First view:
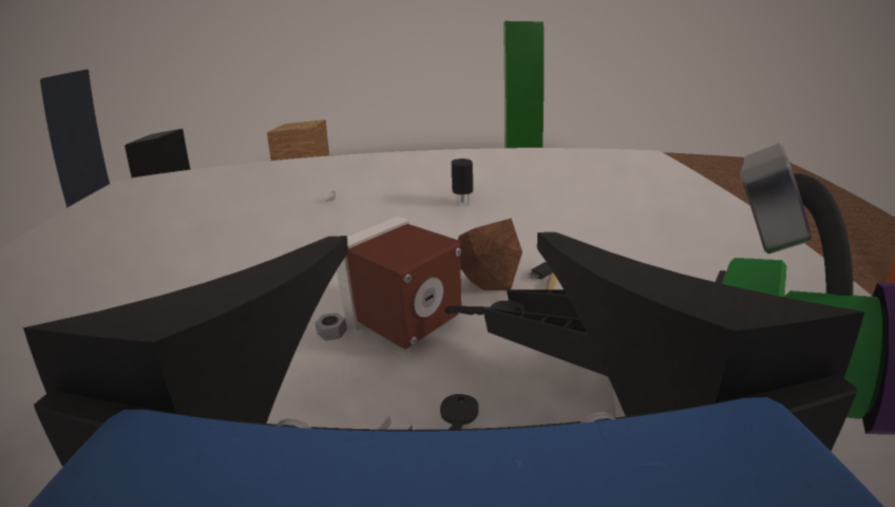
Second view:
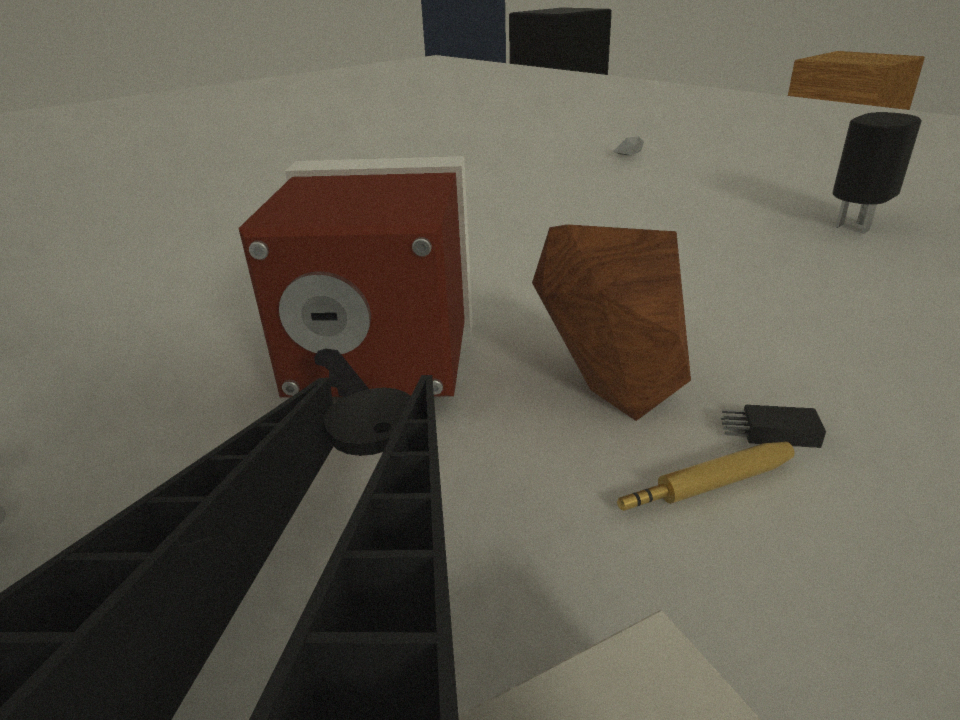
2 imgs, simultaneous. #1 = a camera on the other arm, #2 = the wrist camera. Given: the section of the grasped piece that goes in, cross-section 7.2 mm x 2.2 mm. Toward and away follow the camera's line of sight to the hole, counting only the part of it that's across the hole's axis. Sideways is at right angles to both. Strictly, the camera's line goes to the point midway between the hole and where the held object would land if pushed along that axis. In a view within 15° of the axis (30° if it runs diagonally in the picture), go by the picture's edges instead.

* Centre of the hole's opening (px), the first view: [429, 297]
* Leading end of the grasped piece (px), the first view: [445, 310]
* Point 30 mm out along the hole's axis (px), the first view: [466, 314]
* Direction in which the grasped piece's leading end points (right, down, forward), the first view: [-0.98, -0.01, 0.18]
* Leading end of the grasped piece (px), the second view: [322, 353]
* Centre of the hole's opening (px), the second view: [324, 316]
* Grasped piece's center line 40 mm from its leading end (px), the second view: [375, 423]
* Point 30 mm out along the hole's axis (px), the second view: [293, 373]
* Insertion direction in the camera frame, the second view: [0.05, -0.52, 0.85]
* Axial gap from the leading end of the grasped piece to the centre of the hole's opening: 12 mm
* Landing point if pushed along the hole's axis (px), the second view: [332, 332]
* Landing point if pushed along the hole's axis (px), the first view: [431, 303]
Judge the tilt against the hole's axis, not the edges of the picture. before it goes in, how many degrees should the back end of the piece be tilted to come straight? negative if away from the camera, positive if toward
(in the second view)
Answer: -20°
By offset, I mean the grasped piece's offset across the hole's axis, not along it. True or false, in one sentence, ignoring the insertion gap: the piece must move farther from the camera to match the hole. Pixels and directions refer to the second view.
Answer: False, it must not move farther from the camera.
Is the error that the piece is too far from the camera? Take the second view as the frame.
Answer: Yes
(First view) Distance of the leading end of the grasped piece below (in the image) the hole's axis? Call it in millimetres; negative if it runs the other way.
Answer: 3
